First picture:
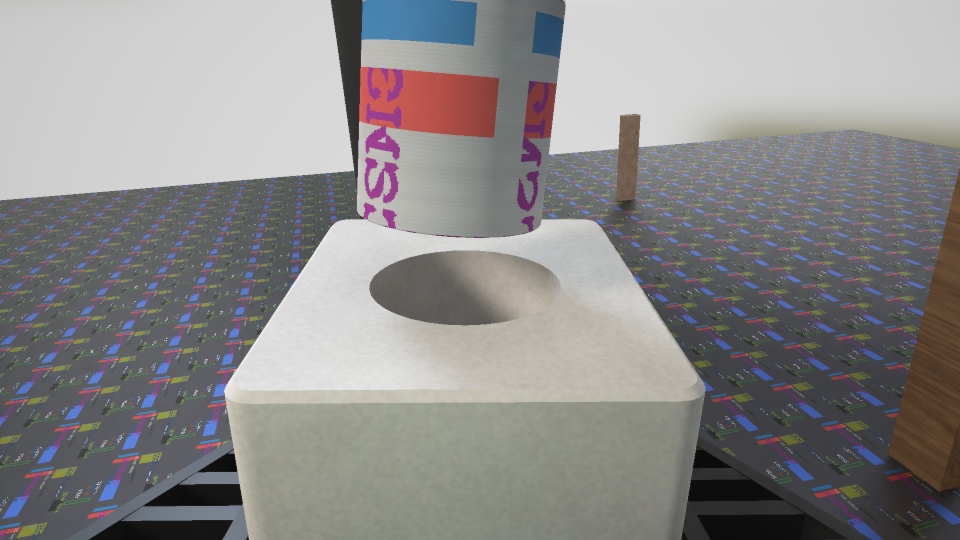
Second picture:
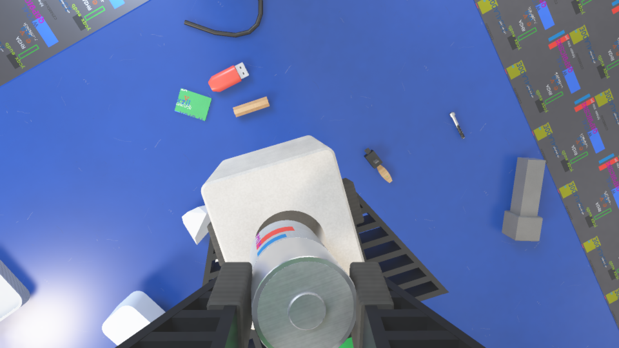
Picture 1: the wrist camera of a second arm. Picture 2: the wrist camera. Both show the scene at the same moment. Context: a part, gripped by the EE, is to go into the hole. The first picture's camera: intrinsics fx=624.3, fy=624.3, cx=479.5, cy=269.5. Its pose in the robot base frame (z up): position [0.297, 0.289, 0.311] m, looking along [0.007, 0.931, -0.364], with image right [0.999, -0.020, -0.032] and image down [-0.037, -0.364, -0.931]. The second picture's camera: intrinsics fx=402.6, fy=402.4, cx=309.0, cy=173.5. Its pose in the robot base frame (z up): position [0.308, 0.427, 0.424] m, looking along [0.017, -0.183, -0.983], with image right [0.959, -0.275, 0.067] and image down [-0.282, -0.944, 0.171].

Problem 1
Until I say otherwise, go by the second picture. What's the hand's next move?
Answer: Tilt the part's rear end 3.8 degrees left and 5.5 degrees farther from the camera, pivoting on its tip. Shift the part 2 mm right. Then slide it straight in.
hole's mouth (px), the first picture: [465, 282]
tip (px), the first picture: [449, 216]
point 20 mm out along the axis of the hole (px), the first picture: [465, 146]
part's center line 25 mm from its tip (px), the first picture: [462, 30]
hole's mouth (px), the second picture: [290, 245]
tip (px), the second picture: [285, 255]
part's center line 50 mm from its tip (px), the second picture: [306, 309]
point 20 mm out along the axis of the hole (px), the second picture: [294, 265]
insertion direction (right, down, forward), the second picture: [-0.11, -0.16, 0.98]
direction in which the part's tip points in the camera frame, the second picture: [-0.16, -0.06, 0.99]
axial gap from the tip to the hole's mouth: 10 mm
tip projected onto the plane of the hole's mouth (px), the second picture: [284, 246]
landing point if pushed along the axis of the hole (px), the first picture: [450, 281]
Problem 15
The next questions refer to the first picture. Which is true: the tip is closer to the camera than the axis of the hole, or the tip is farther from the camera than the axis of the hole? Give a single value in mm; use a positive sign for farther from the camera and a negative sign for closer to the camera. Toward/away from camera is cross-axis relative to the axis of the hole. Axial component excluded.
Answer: +1
